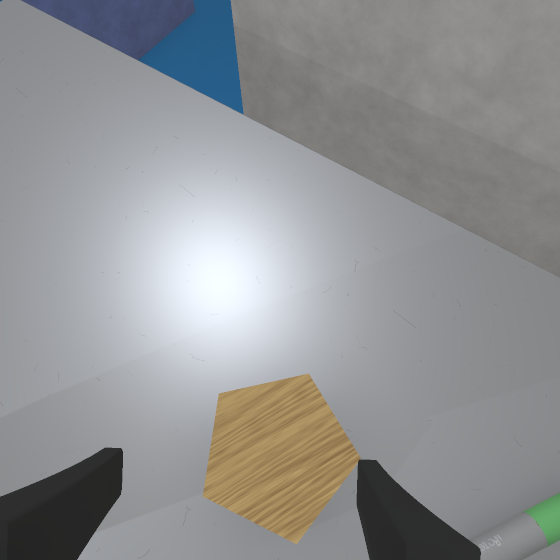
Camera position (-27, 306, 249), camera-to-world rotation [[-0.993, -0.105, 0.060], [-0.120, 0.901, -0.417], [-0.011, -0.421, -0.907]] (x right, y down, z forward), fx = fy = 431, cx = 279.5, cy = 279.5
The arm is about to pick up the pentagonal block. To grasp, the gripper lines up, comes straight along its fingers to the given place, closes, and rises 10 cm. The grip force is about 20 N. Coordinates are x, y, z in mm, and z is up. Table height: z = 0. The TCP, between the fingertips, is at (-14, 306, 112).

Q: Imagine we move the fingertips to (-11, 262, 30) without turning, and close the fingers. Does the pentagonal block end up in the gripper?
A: No.

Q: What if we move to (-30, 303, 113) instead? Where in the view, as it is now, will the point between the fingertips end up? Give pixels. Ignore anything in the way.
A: (295, 469)

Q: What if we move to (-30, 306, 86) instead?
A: (293, 483)

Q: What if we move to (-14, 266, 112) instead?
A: (258, 343)

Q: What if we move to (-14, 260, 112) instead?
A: (260, 324)

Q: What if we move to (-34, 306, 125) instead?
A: (310, 486)

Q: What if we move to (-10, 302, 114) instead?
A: (225, 456)

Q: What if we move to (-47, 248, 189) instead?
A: (431, 140)

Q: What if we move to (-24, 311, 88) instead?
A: (274, 495)
